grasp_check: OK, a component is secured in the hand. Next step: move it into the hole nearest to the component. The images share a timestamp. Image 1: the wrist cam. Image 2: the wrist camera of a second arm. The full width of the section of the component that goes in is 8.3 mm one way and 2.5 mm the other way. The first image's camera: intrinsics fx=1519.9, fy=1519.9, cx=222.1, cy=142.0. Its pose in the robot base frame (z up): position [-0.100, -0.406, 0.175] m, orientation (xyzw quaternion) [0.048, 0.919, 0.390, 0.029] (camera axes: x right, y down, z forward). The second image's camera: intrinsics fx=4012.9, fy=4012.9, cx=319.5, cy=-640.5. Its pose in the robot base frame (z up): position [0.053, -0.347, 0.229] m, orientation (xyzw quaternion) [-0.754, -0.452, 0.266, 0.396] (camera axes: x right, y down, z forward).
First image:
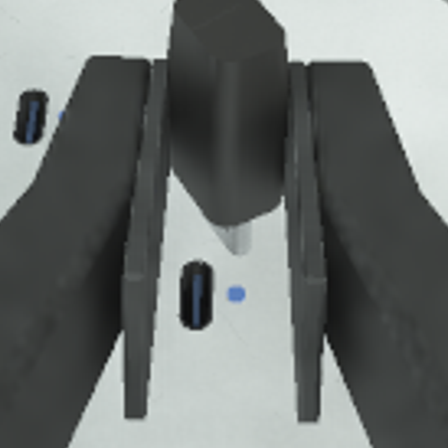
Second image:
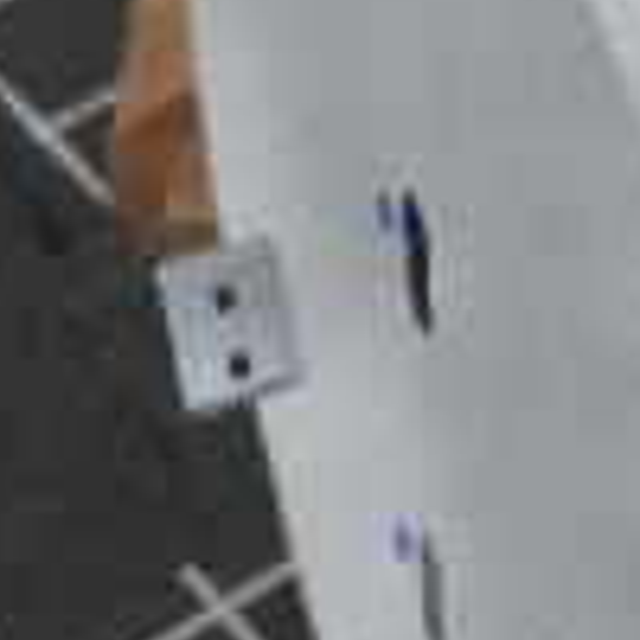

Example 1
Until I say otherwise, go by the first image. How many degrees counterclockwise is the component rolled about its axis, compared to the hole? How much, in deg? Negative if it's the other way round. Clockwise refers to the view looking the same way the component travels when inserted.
31
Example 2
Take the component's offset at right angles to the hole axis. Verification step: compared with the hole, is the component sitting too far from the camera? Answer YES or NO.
YES
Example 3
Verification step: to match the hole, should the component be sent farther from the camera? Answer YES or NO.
NO
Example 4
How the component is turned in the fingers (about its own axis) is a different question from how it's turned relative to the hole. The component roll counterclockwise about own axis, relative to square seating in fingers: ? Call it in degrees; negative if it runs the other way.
31
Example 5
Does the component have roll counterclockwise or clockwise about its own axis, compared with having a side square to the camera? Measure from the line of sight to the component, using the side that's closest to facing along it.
Counterclockwise
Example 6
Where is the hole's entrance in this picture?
[196, 294]
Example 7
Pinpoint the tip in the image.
[225, 229]
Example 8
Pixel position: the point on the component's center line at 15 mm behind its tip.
[227, 127]
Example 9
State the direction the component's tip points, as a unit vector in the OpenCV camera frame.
[-0.01, 0.69, 0.72]
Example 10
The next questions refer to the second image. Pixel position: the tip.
[285, 308]
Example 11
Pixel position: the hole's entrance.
[417, 263]
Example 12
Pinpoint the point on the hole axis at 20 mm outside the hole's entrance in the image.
[51, 372]
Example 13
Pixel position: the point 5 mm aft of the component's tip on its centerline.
[195, 335]
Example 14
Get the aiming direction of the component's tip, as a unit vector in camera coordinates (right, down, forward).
[0.94, -0.22, 0.26]
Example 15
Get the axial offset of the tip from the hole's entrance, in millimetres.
6.5
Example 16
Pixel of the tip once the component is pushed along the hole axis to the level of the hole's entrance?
[400, 274]
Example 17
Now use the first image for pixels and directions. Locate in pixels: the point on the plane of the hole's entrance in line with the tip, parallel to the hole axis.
[224, 269]
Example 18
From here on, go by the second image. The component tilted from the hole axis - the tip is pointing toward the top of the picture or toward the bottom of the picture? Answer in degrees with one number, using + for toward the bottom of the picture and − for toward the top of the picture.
0
